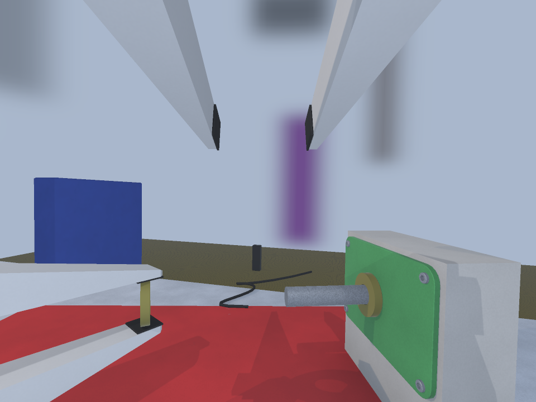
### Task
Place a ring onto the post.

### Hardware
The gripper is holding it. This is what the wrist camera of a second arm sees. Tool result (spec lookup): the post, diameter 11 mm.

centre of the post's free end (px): (286, 296)
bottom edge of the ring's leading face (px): (150, 325)
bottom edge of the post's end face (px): (286, 306)
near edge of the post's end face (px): (287, 296)
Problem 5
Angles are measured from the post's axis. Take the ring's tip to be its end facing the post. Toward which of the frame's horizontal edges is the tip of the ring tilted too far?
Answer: Toward the top edge
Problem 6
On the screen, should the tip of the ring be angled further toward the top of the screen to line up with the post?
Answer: No
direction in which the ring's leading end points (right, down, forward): [0.91, 0.00, 0.41]
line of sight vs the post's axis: 80°
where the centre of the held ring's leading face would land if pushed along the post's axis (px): (285, 296)
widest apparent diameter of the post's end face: 20 px
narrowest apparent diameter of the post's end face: 3 px
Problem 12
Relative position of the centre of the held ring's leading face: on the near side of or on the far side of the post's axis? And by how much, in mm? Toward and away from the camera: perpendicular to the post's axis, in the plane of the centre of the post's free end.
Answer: Unclear from this view: probably between 10.0 mm to the near side and 4.0 mm to the far side. I'd look again from closer, or from another side.
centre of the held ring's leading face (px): (150, 300)
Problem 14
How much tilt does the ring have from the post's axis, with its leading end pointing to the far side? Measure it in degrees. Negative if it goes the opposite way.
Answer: +16
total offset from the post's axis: 0.7 mm
